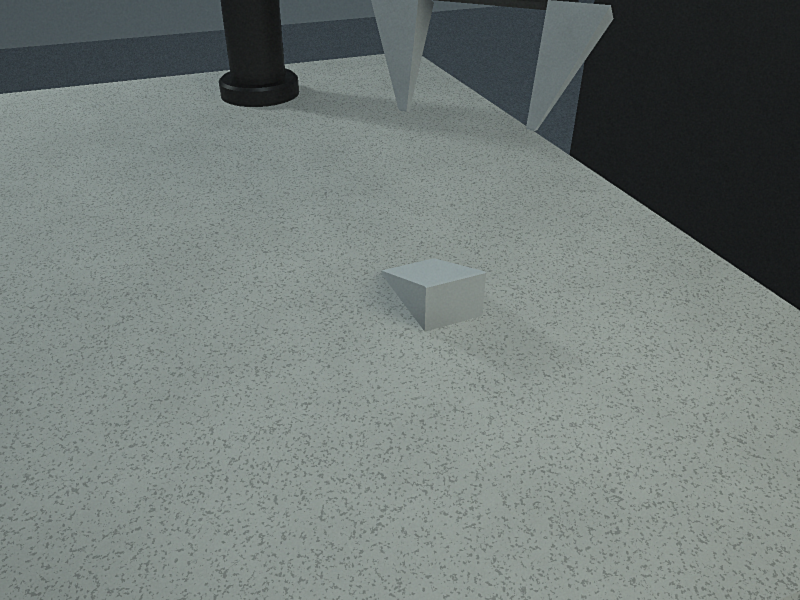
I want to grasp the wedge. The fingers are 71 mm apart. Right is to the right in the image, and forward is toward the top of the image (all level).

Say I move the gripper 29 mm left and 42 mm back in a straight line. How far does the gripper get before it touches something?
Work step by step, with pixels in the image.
Path of the gripper's tip: [465, 120] to [417, 149]
Height above the table: 114 mm to 114 mm
Nothing is in the way.
Answer: All the way
